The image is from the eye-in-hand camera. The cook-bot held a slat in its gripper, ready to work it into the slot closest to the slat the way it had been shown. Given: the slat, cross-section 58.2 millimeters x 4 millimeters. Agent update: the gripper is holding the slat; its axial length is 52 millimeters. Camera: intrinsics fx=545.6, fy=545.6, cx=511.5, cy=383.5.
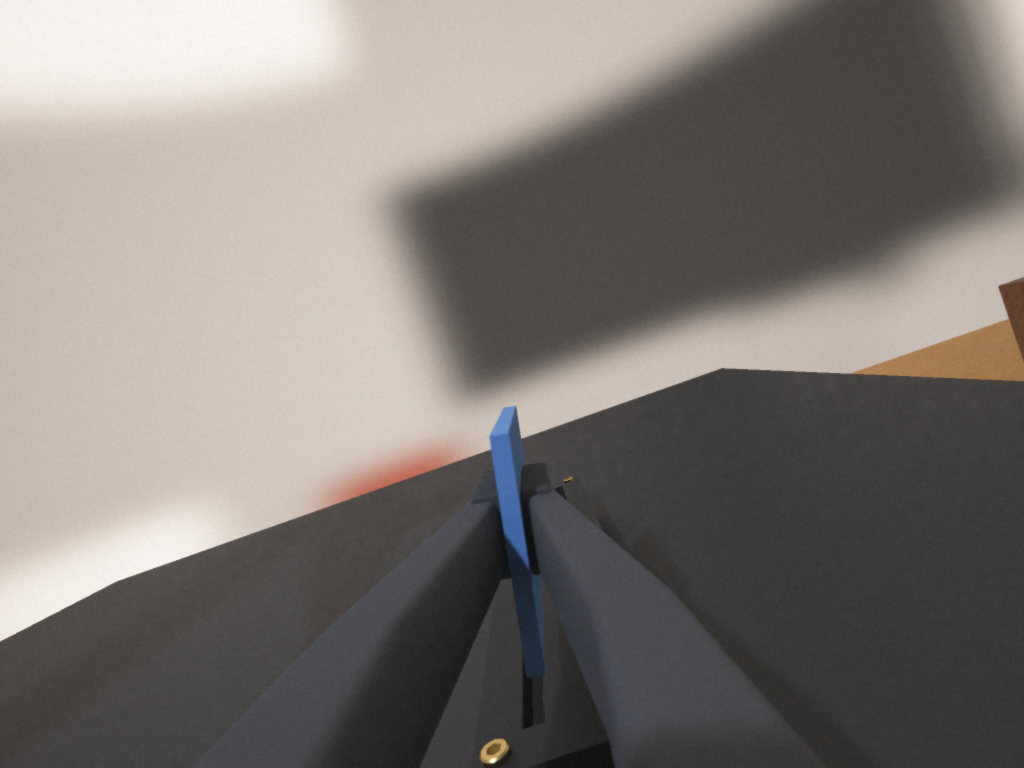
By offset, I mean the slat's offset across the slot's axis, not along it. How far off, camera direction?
3.5 mm too close to the camera.
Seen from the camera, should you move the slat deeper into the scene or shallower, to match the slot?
Deeper
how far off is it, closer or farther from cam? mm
closer, 3.5 mm
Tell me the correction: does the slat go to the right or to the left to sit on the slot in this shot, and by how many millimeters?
To the left, 4.6 millimeters
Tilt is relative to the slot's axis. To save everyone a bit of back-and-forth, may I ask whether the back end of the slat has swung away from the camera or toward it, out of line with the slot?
Toward
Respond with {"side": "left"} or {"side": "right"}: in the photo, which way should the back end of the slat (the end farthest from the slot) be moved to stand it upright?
{"side": "left"}
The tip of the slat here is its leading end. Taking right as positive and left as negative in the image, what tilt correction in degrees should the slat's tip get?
11°
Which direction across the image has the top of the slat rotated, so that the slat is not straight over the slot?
Right
